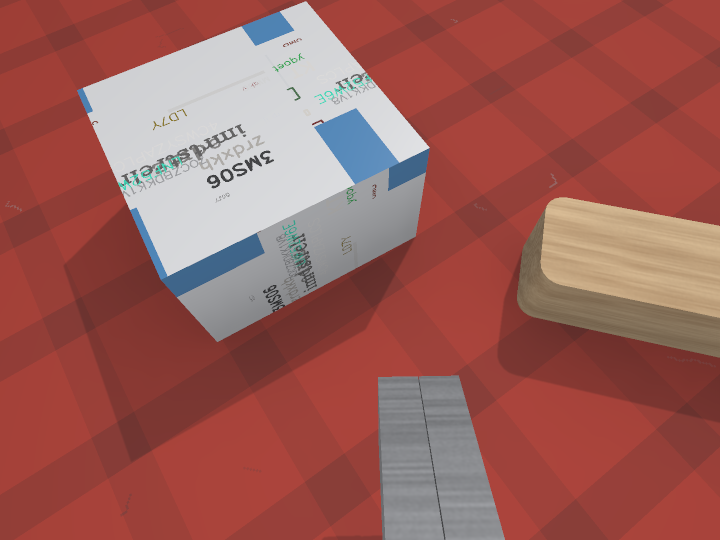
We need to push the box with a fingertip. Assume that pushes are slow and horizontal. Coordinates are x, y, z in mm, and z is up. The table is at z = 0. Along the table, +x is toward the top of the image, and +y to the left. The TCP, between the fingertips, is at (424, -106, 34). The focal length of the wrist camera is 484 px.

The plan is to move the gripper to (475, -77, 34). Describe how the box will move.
It slides along with almost no turn.

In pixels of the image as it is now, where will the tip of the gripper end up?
(294, 205)

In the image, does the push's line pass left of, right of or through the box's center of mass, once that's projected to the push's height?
Through it

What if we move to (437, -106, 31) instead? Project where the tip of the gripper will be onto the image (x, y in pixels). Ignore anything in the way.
(412, 348)

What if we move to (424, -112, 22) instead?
(436, 413)

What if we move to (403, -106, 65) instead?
(443, 508)

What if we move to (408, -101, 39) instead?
(392, 483)

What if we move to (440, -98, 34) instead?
(374, 330)

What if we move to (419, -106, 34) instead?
(417, 425)

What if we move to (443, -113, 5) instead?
(426, 354)

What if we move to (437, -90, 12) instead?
(346, 368)
